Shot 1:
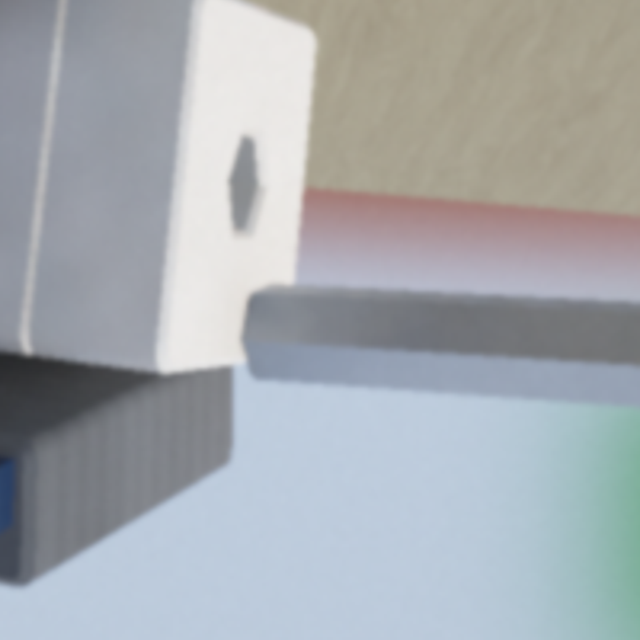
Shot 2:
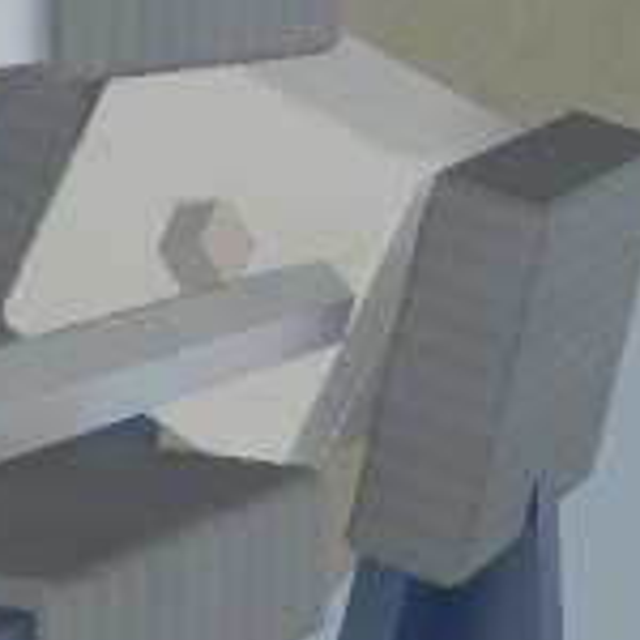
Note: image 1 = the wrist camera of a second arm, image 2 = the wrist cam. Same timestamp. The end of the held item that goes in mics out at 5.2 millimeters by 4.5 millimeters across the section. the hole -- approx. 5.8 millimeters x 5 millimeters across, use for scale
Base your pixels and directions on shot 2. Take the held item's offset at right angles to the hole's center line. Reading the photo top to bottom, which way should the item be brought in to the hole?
Toward the top

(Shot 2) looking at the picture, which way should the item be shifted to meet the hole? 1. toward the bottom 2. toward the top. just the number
2

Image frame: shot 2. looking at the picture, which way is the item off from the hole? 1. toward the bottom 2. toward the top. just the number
1

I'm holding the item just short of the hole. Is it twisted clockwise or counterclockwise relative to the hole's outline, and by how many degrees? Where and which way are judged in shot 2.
Counterclockwise, 10 degrees.

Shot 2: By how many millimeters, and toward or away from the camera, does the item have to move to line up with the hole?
6.2 mm away from the camera.

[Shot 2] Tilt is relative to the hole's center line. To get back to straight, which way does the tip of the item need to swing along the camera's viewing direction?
Away from the camera
